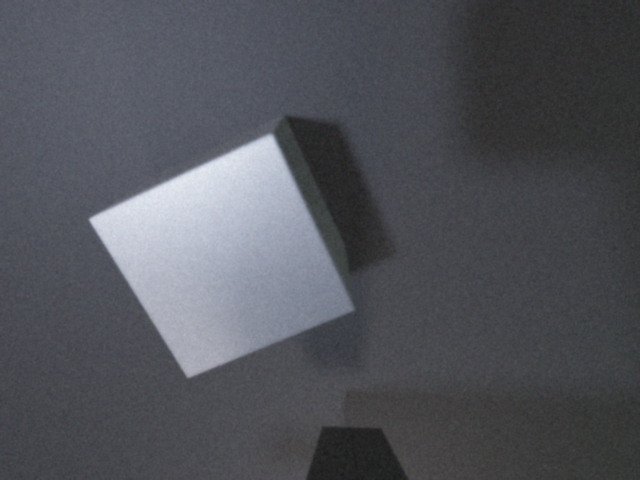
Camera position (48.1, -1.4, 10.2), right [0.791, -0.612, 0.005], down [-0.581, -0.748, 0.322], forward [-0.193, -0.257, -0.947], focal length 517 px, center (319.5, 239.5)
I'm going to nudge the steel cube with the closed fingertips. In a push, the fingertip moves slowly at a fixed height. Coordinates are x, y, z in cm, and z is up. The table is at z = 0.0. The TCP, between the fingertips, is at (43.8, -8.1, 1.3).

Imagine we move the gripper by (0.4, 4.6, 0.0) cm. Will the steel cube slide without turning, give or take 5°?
No.

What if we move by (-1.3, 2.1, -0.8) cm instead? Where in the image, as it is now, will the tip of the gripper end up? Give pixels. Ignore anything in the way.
(243, 399)

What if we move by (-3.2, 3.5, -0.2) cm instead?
(128, 416)

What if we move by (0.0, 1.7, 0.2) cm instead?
(298, 404)
